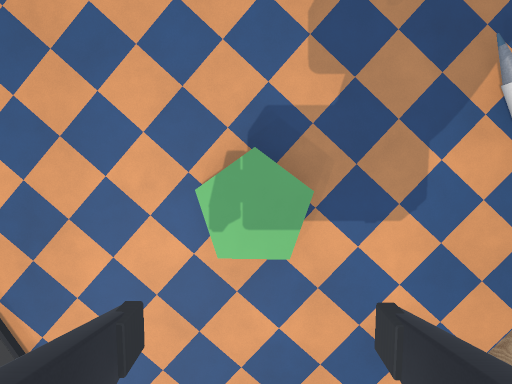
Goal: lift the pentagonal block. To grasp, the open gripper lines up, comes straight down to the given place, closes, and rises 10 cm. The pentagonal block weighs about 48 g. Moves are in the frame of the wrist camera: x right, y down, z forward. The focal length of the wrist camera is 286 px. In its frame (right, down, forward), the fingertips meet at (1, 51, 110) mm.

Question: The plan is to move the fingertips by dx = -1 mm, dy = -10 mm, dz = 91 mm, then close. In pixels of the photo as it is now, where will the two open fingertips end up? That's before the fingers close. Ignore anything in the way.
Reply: (192, 250) and (319, 251)

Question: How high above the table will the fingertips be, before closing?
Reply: 6 mm

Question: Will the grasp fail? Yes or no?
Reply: No

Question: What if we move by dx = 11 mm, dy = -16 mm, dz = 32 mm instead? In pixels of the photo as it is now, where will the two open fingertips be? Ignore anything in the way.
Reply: (190, 263) and (369, 264)

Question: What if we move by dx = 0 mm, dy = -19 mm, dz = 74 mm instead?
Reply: (189, 241) and (326, 242)

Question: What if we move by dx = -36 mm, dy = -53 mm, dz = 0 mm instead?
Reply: (52, 188) and (281, 188)

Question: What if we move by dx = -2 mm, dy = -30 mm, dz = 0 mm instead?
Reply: (138, 247) and (369, 248)

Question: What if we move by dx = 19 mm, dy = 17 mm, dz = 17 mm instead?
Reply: (201, 345) and (401, 346)

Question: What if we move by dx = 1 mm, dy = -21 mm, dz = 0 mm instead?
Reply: (148, 271) and (378, 272)

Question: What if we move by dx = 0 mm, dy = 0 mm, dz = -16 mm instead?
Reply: (125, 346) and (394, 348)
